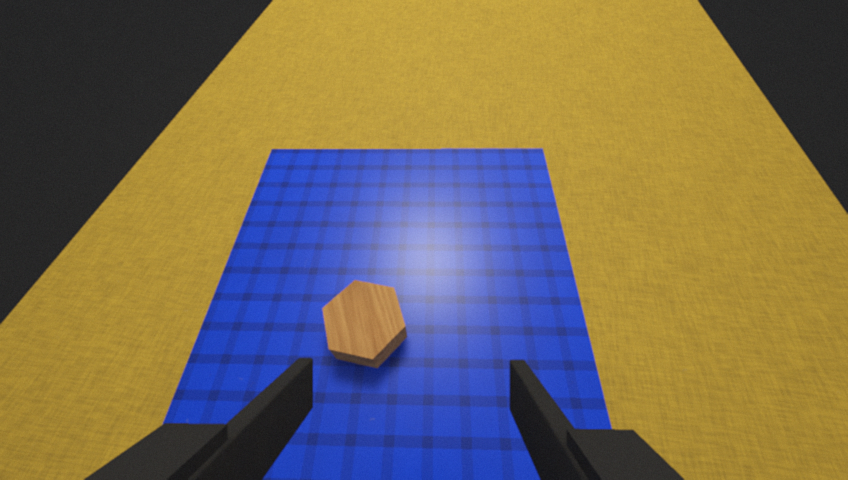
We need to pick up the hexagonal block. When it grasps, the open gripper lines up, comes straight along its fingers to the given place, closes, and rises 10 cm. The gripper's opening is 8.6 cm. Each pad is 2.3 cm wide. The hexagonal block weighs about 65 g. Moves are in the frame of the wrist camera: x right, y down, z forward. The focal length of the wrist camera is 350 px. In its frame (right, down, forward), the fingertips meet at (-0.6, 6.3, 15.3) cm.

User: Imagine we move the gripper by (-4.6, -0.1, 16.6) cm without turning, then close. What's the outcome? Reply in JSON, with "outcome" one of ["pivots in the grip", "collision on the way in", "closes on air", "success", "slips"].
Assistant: {"outcome": "success"}
